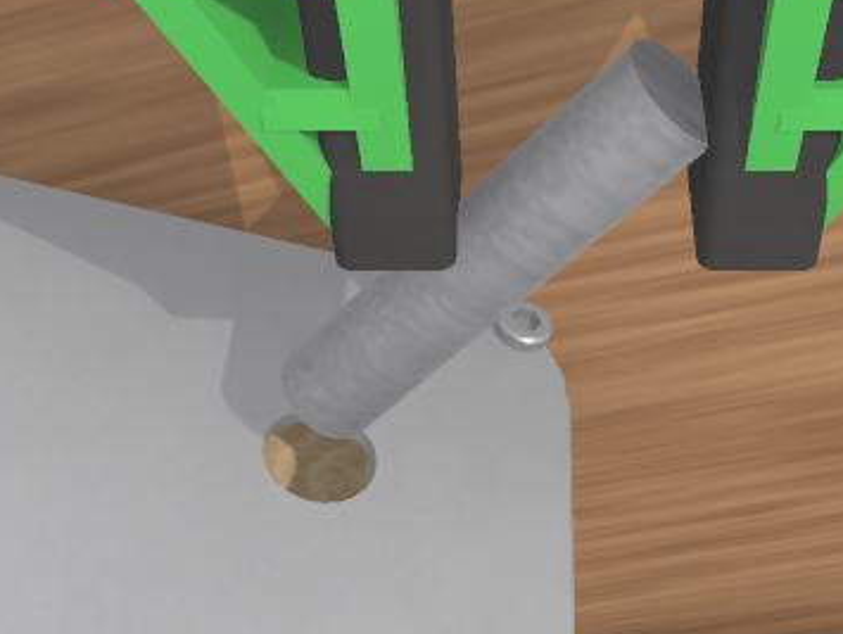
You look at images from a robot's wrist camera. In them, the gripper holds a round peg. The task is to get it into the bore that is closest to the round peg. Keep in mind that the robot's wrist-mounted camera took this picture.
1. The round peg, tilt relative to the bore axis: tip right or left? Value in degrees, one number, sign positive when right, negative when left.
-23

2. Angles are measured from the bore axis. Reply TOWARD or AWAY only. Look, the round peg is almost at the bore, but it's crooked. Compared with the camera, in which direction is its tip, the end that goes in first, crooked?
TOWARD

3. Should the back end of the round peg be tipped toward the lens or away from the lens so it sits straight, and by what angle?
Toward the lens, 4°

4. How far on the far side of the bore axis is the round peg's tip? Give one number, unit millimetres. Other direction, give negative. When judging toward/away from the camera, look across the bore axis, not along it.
-0.2

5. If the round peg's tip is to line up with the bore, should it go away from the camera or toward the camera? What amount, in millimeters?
away, 0.2 mm
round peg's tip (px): (325, 393)
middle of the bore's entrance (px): (320, 454)
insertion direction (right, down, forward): [-0.31, 0.67, 0.67]
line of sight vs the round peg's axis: 49°
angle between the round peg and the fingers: 42°
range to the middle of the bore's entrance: 12.9 cm
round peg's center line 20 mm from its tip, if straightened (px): (380, 229)
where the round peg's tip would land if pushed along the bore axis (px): (306, 452)
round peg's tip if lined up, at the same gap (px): (340, 396)
